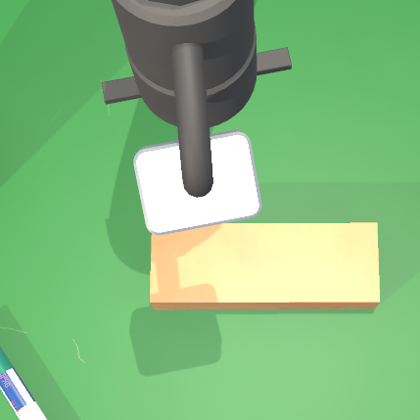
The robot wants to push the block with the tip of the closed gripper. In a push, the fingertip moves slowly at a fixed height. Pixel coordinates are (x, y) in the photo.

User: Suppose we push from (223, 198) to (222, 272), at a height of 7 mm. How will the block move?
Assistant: It slides, and turns counterclockwise by about 25° (seen from above).

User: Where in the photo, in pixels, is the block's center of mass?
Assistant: (264, 266)
